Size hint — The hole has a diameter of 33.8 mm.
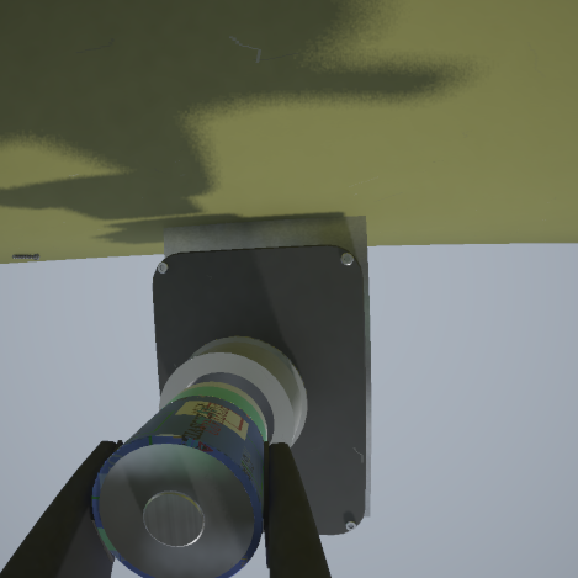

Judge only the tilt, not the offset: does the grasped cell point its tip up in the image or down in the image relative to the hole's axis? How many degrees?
5° down

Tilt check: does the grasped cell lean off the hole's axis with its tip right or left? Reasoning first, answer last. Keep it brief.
Tip at [213, 433]
50 mm back along its center line: [184, 496]
If it were straight, that would be at [148, 508]
The difference has a component of 36.3 px right
At about 4.45 px/mm, that's 36.3 / 4.45 = 8.2 mm
Its back end leans asin(8.2 / 50) = 9° that way, so its tip points left
Answer: left
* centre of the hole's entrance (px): [223, 421]
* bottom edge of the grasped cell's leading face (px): [215, 483]
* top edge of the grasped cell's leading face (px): [212, 381]
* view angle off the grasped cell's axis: 17°
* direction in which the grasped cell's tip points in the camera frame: [-0.01, 0.04, 1.00]
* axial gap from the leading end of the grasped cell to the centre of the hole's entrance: 12.2 mm
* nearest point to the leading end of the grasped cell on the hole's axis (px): [213, 433]
